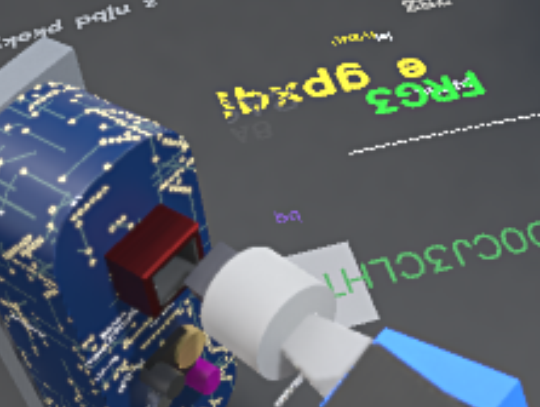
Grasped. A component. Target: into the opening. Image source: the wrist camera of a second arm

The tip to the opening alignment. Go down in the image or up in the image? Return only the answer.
Down

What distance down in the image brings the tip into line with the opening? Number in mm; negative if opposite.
2.4

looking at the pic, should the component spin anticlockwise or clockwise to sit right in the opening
clockwise

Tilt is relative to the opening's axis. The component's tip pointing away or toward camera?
away

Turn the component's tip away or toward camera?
toward

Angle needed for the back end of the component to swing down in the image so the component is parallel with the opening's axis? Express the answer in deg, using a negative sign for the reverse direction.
-5

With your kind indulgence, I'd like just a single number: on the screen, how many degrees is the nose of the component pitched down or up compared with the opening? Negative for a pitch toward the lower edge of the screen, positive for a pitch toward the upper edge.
+5°

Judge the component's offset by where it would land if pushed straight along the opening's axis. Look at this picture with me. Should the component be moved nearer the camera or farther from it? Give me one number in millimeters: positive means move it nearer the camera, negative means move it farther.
-3.2 mm

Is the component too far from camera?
No
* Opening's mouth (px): [177, 272]
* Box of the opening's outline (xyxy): [154, 240, 199, 305]
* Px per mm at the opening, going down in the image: 6.8
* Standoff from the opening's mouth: 6.3 mm
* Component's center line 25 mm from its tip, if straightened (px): [353, 351]
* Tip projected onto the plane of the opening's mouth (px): [175, 252]
